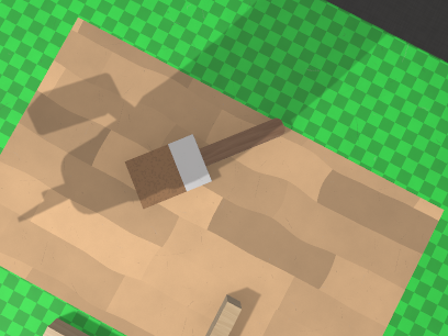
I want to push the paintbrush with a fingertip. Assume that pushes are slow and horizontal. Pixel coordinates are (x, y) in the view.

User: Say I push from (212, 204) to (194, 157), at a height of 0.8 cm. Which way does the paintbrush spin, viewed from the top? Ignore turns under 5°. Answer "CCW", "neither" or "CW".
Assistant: neither
